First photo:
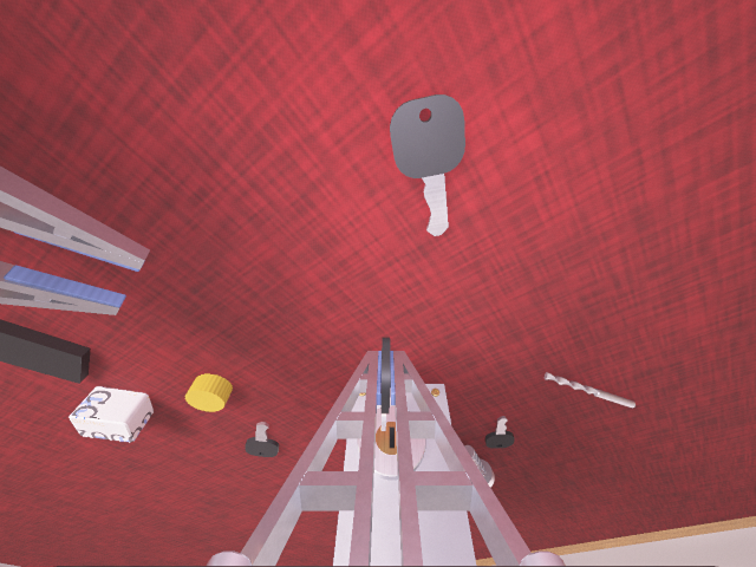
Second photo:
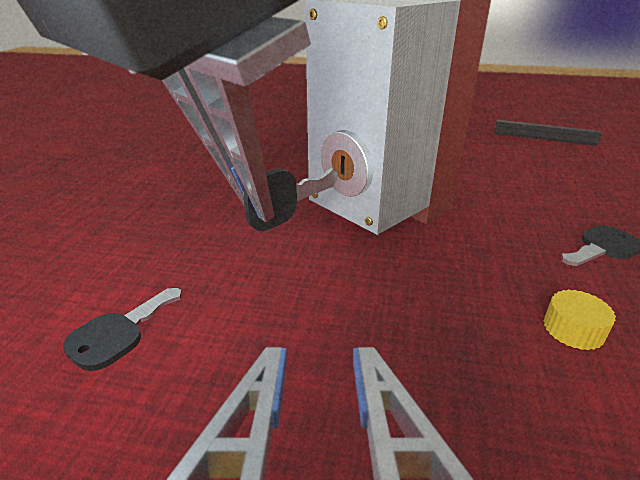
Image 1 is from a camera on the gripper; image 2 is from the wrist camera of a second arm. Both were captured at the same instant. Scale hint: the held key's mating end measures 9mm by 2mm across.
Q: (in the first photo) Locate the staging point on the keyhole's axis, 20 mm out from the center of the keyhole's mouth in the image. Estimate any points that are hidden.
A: (392, 413)

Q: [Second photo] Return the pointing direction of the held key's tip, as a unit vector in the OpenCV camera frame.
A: [0.75, -0.36, 0.55]

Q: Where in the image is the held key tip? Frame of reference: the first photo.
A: (383, 425)

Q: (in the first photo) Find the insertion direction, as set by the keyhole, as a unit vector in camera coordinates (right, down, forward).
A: [0.00, 0.81, 0.58]

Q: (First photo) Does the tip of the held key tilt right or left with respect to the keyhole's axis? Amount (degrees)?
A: left, 1°

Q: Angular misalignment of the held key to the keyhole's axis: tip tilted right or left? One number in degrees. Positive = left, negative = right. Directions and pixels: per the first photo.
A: 1

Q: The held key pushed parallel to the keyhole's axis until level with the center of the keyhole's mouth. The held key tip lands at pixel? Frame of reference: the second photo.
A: (348, 170)

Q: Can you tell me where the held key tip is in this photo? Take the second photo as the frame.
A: (336, 175)

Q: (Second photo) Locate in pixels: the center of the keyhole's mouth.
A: (342, 165)

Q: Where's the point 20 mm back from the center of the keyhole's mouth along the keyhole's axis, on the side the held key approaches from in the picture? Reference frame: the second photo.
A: (311, 177)

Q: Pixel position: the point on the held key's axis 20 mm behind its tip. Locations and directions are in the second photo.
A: (302, 188)

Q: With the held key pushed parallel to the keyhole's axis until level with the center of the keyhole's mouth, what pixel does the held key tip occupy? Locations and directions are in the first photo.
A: (383, 434)

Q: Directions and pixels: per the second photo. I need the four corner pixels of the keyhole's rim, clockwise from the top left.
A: (341, 155), (344, 156), (344, 175), (340, 173)

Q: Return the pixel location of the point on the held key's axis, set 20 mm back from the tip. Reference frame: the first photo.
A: (384, 399)

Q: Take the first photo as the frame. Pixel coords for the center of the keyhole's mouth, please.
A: (391, 437)

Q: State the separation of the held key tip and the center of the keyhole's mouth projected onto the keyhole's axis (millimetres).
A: 8.0 mm
